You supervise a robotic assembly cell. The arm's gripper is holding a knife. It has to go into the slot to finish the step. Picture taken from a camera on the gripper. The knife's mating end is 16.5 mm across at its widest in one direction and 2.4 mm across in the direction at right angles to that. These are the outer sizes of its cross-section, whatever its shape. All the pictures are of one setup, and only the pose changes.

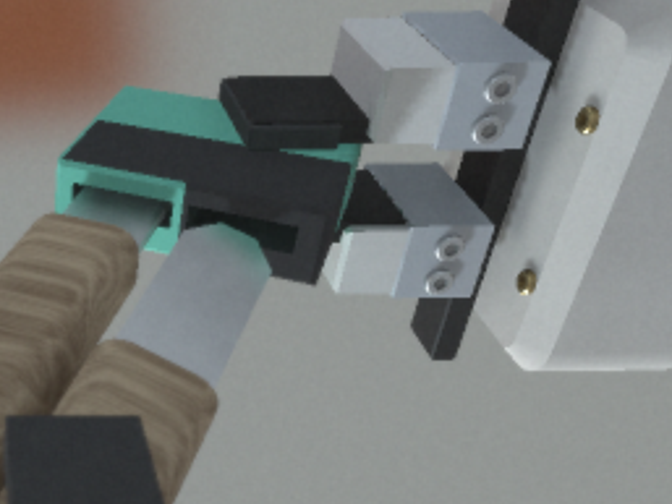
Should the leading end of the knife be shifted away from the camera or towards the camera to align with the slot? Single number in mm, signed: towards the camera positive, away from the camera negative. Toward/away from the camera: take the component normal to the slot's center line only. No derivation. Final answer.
0
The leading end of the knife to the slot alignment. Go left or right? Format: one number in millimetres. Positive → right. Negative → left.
0

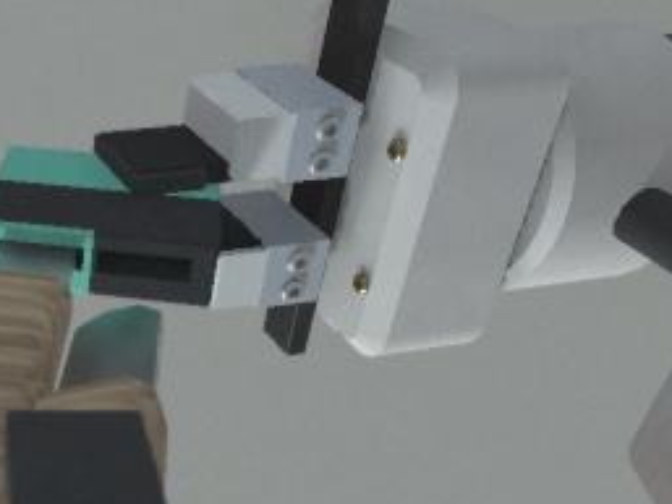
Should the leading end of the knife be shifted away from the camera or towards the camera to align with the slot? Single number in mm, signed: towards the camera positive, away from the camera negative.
0
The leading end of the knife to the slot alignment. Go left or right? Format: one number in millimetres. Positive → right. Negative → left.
+3

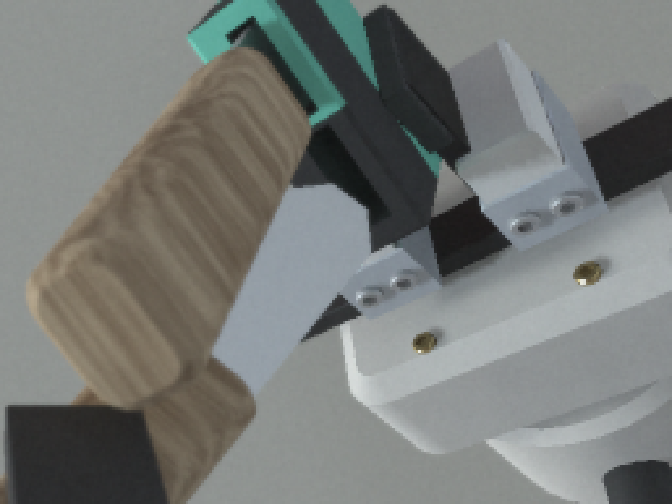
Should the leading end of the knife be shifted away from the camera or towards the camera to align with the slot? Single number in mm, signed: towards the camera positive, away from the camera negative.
-2
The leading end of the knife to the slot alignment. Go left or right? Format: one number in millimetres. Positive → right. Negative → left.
-1

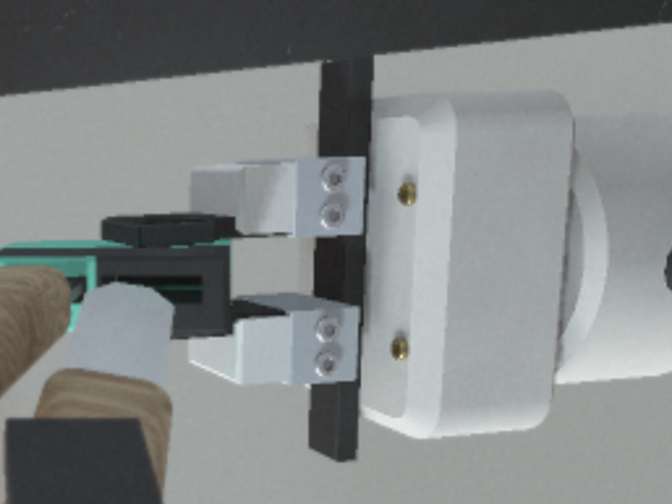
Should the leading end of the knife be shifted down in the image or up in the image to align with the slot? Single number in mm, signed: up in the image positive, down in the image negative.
-1
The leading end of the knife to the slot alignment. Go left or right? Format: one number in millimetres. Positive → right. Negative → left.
+3

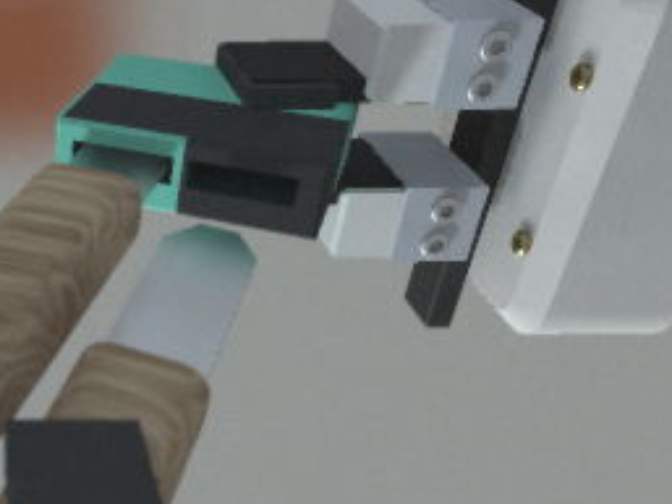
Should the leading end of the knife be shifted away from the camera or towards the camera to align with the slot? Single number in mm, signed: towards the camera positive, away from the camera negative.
+7
